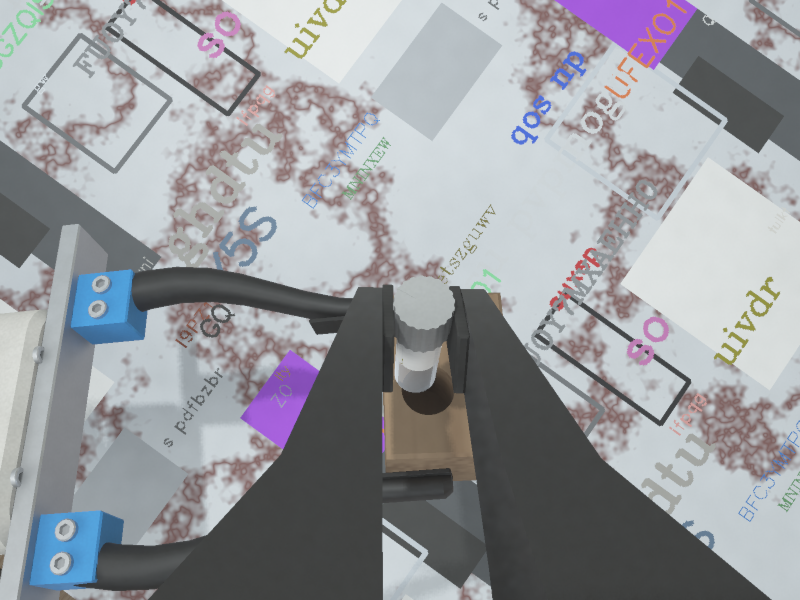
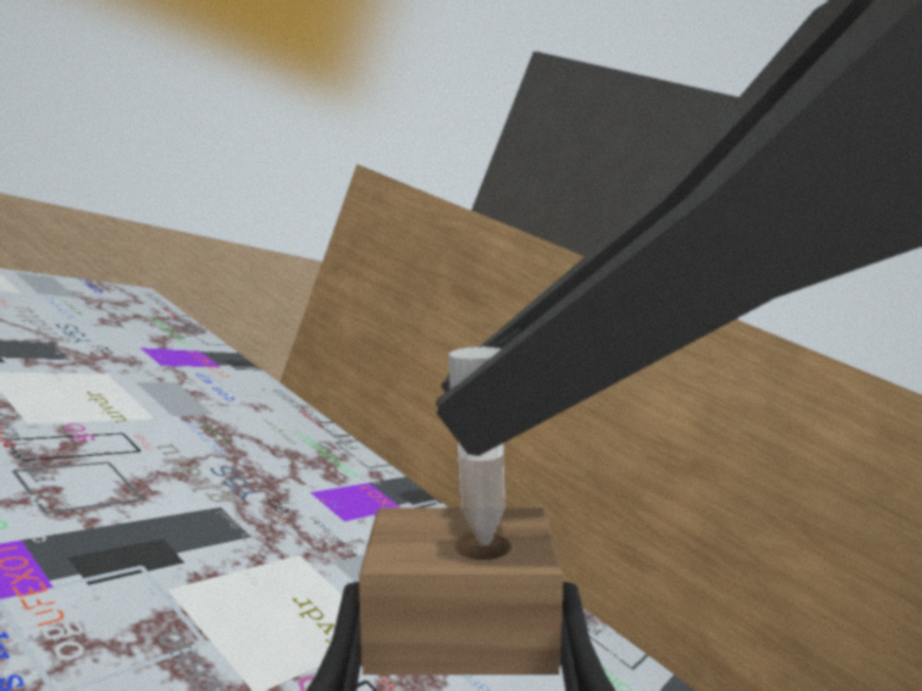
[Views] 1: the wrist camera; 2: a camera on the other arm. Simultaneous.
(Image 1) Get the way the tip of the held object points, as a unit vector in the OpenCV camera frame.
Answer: [-0.03, 0.48, 0.88]
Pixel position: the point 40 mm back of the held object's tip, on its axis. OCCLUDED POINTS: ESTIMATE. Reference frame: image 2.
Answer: (477, 365)
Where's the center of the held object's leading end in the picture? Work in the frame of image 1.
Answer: (413, 387)
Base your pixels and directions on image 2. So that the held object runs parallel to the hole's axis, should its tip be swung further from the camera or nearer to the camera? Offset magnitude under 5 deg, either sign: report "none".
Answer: none
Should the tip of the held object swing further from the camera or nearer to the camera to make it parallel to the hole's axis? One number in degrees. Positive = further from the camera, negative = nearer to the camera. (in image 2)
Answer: 1
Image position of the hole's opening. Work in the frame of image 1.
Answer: (428, 389)
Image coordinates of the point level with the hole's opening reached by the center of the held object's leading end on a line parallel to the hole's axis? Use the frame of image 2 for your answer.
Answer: (484, 553)
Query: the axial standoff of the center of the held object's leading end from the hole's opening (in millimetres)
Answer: 2.5 mm
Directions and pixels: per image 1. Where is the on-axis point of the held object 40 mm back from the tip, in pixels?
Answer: (423, 309)
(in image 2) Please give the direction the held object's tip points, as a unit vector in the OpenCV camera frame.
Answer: [0.04, 0.98, 0.19]
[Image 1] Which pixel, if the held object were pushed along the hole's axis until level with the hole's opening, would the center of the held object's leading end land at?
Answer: (412, 391)
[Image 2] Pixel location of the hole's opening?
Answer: (482, 545)
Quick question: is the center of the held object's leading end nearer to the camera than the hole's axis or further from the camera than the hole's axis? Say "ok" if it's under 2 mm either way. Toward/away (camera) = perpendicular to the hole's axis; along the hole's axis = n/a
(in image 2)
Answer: nearer
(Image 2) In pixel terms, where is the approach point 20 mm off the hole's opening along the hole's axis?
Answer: (483, 461)
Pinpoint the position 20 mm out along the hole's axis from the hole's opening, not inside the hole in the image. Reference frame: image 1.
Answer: (433, 358)
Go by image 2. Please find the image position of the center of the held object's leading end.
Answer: (484, 543)
